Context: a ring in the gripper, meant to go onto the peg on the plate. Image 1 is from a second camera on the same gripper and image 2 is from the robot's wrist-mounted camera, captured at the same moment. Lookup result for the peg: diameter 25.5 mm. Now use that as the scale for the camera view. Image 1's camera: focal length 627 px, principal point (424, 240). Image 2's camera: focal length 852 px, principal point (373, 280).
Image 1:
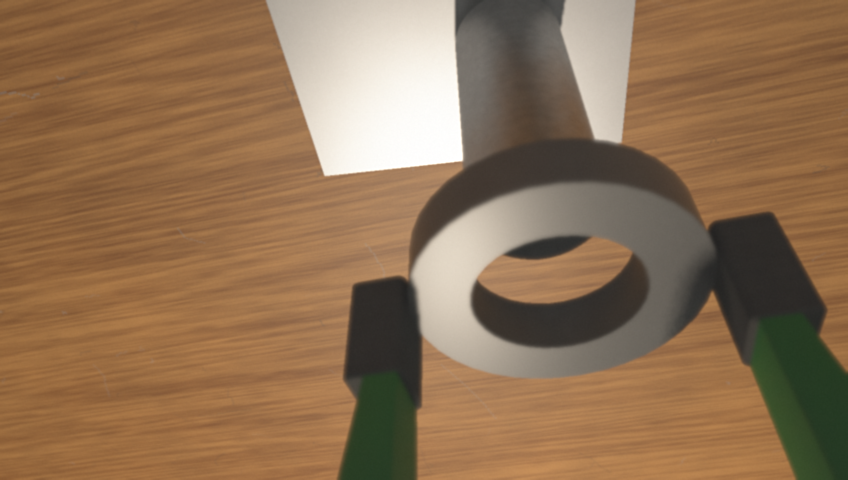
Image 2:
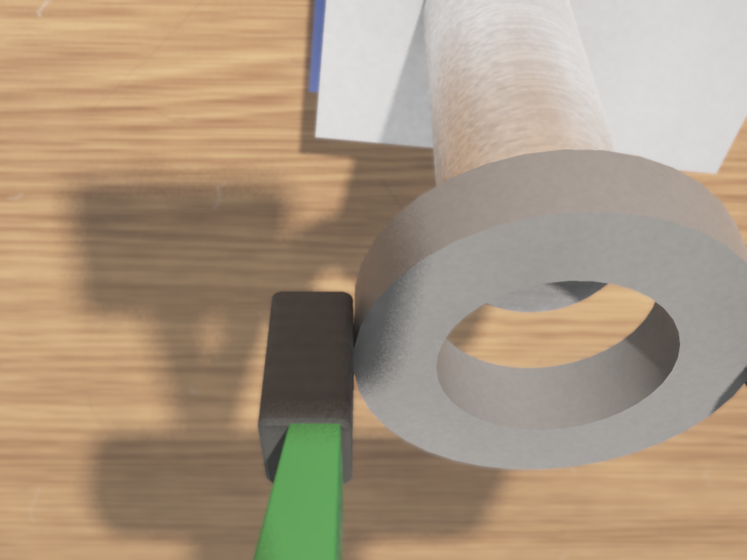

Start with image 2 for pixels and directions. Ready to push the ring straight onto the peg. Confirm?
Yes. It's lined up and straight, so push it straight on.
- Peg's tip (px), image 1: (539, 218)
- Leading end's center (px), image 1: (549, 251)
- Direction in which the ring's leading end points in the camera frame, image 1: [0.01, -0.72, 0.70]
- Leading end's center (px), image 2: (544, 299)
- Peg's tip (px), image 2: (540, 257)
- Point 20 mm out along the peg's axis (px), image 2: (564, 383)
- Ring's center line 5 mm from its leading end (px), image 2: (550, 330)
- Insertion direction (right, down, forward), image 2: [0.00, -0.73, 0.69]
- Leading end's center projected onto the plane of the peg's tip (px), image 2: (536, 255)
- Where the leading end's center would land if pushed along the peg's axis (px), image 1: (543, 219)
